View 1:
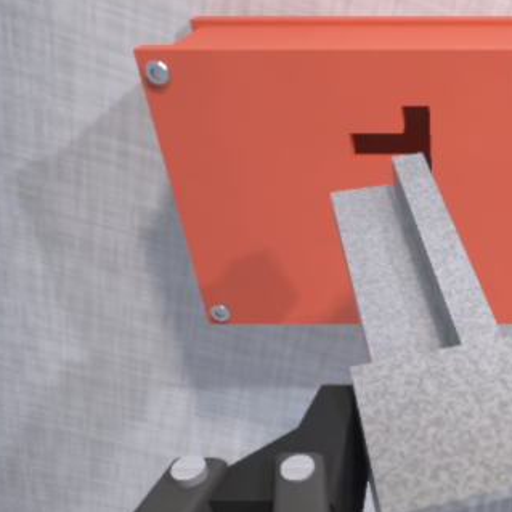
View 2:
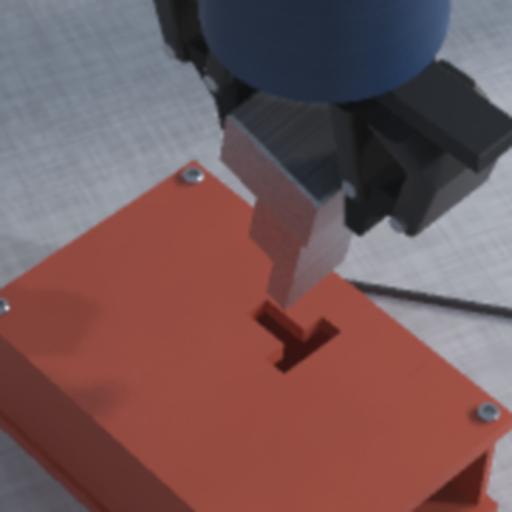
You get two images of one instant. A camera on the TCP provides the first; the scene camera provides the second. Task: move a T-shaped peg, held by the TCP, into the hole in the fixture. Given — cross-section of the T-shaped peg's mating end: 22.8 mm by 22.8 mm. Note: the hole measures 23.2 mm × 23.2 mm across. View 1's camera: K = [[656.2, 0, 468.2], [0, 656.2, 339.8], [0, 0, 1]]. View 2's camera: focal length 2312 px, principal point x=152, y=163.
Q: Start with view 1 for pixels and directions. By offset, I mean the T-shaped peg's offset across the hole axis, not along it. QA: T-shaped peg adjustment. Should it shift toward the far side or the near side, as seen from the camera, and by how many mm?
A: Near side, 1.2 mm
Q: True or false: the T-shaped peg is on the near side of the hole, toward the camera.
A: False
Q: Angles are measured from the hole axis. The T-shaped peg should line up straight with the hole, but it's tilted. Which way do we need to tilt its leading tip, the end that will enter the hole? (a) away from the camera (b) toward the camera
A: a
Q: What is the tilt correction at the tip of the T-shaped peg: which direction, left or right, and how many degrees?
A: Right, 19°
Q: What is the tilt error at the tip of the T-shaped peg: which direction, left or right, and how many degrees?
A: Left, 19°
